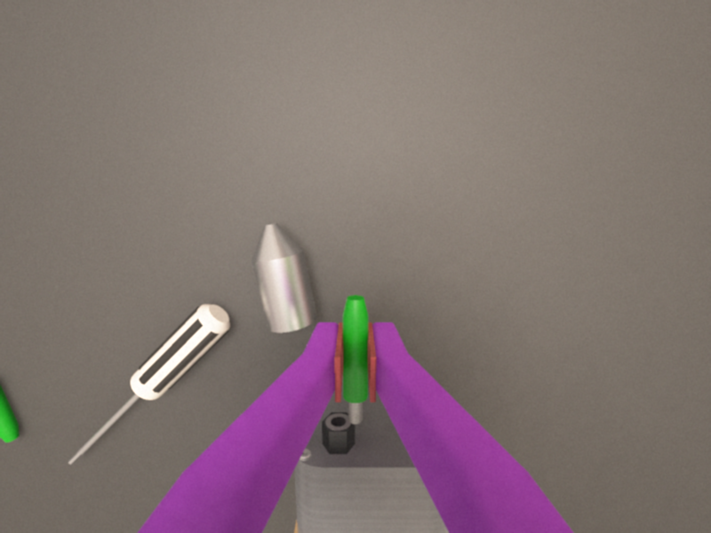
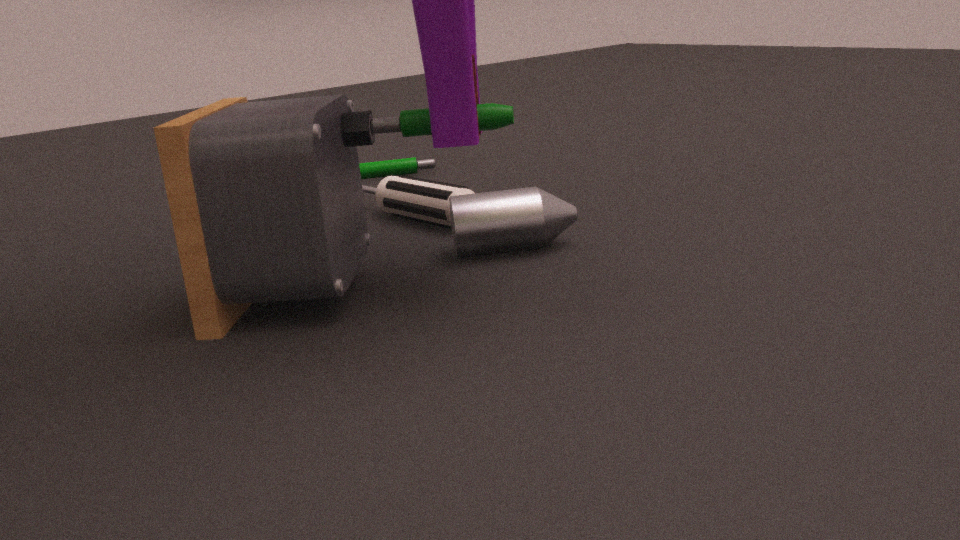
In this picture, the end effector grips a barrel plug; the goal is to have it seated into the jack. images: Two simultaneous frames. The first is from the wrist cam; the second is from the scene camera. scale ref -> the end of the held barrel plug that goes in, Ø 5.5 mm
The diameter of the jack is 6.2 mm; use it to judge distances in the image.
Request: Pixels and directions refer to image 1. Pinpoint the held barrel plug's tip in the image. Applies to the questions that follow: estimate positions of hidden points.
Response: (355,420)
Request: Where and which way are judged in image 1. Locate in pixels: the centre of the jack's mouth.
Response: (338,421)
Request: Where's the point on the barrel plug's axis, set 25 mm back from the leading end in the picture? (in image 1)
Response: (355,362)
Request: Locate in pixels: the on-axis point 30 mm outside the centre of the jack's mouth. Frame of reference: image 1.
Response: (337,352)
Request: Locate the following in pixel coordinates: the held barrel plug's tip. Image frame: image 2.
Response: (372,126)
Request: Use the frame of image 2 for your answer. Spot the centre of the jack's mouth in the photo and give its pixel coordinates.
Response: (371,127)
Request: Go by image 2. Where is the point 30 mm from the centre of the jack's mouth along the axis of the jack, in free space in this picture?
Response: (453,121)
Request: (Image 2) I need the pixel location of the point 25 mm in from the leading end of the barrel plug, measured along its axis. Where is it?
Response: (441,120)
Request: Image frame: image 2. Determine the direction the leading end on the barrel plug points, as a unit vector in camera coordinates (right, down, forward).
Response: [-1.00, 0.07, 0.07]
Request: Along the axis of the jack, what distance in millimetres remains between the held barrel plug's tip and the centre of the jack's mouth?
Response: 1.5 mm
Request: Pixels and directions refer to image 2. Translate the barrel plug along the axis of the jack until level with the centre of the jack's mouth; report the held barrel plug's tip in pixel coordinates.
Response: (367,126)
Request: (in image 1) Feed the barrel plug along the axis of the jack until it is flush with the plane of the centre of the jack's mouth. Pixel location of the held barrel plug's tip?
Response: (355,424)
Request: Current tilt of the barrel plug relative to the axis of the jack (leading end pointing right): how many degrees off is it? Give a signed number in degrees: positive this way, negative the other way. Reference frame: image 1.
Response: 0
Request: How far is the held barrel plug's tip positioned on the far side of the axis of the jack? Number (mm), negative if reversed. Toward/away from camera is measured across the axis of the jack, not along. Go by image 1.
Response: -1.7
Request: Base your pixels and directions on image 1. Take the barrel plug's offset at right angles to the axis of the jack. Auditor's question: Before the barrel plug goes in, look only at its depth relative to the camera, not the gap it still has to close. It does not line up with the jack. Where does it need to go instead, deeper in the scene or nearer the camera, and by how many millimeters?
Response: Deeper in the scene, 1.7 mm
